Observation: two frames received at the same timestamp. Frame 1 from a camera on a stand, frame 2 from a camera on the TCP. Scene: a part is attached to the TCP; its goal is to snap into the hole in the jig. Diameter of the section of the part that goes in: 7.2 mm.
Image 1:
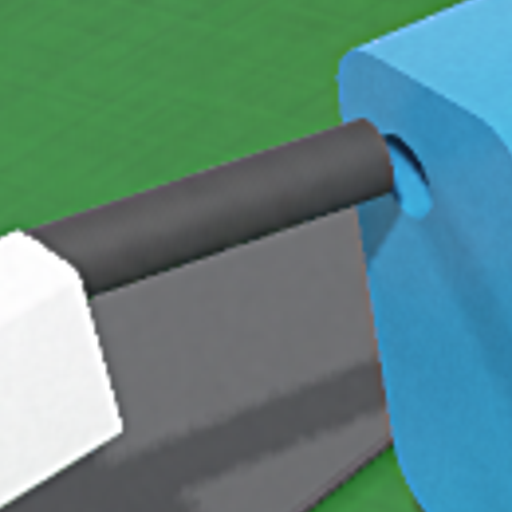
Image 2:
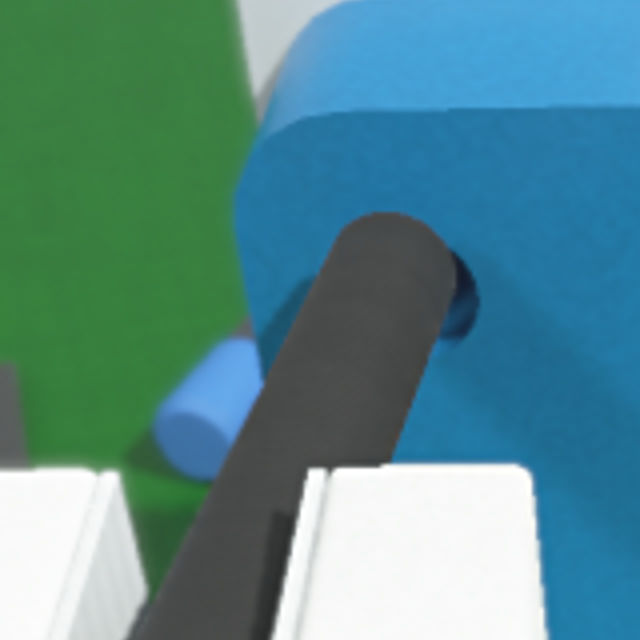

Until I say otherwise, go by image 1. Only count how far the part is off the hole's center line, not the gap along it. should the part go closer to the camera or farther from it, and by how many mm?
farther from the camera, 1 mm
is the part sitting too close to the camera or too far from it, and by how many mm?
too close to the camera, 1 mm
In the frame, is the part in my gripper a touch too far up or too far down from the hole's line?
up
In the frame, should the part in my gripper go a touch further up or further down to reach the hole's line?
down
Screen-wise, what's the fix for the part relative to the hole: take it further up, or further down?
Take it further down on the screen.
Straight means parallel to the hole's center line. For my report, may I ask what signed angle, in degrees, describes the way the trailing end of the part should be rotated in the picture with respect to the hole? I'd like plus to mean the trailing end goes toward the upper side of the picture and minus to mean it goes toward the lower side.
-5°
